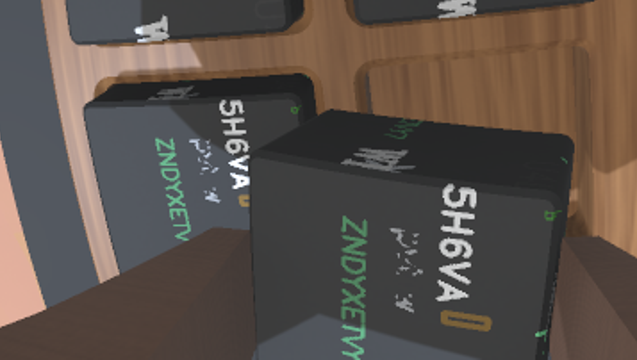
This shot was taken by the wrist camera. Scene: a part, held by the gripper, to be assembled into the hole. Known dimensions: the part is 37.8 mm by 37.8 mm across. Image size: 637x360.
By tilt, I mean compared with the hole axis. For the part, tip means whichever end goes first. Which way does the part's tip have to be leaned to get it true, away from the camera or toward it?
Toward
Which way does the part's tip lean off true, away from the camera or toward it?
Away
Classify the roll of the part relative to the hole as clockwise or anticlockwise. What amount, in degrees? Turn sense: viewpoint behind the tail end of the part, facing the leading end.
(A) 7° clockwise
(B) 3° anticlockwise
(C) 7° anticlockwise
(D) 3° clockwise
A
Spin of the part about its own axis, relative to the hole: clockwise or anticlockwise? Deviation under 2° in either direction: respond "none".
clockwise
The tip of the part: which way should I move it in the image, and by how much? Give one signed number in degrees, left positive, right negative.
17°
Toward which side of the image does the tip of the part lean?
Right
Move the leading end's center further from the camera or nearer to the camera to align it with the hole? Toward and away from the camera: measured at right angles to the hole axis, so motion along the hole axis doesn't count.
nearer
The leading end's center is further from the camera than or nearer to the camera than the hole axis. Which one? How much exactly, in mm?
3 mm further
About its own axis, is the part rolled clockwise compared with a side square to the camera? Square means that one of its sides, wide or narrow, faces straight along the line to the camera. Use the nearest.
no
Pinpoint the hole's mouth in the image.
x=486, y=166
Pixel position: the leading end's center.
x=438, y=238
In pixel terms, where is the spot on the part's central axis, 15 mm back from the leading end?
x=408, y=283
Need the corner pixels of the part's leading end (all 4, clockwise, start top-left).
x=328, y=111, x=569, y=138, x=544, y=351, x=327, y=313
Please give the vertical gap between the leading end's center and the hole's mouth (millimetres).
17
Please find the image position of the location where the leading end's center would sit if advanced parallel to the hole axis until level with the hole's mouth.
x=432, y=194
